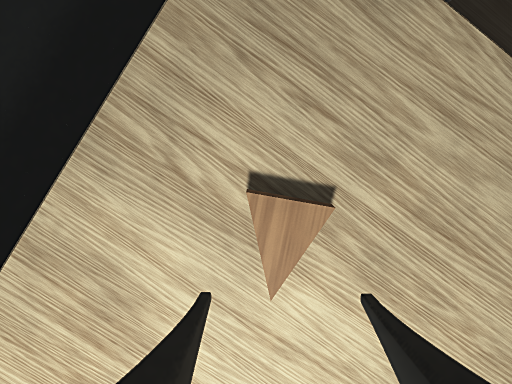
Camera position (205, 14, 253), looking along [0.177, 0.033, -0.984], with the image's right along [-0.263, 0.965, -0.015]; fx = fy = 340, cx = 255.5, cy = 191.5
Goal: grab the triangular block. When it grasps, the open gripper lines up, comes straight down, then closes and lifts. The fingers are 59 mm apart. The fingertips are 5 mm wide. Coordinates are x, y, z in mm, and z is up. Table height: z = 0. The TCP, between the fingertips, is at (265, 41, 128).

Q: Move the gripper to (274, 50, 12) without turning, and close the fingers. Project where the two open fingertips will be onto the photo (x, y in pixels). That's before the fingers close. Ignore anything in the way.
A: (242, 234) and (323, 235)

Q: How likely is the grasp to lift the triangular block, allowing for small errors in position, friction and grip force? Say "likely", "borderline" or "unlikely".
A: borderline

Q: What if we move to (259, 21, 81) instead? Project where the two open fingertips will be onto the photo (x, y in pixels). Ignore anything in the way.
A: (191, 233) and (303, 234)

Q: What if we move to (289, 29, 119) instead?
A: (176, 328) and (312, 330)

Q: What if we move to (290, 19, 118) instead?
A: (151, 324) and (287, 325)

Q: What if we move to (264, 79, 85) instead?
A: (294, 272) and (407, 273)
